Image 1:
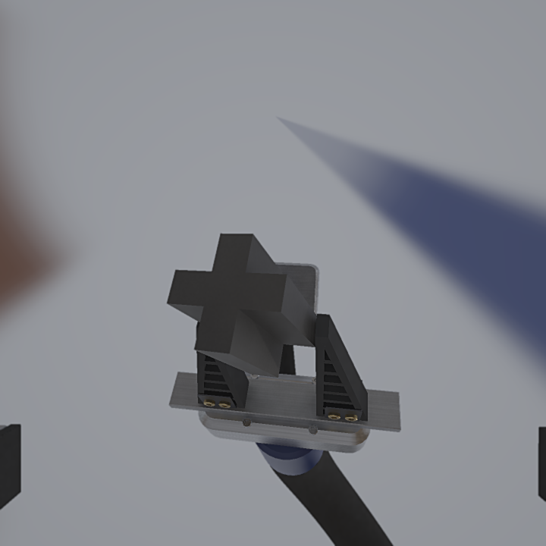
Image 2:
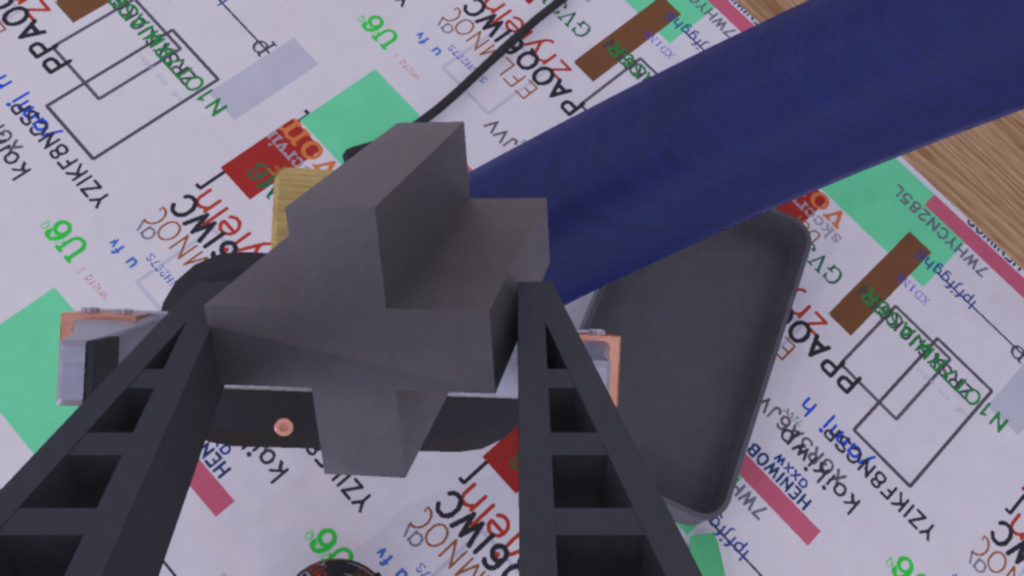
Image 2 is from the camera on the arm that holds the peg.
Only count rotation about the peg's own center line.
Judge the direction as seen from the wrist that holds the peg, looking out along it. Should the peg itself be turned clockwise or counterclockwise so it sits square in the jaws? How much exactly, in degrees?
Clockwise, 3°
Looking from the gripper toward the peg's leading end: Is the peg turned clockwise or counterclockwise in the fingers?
Counterclockwise
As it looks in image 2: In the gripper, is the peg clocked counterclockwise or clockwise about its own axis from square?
Counterclockwise
